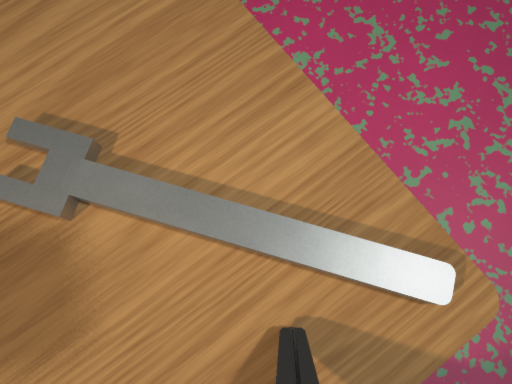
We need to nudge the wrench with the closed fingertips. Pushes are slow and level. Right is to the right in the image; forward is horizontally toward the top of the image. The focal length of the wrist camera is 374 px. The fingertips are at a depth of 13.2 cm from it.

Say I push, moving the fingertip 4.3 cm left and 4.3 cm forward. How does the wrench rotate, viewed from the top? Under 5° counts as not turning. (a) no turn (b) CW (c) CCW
a
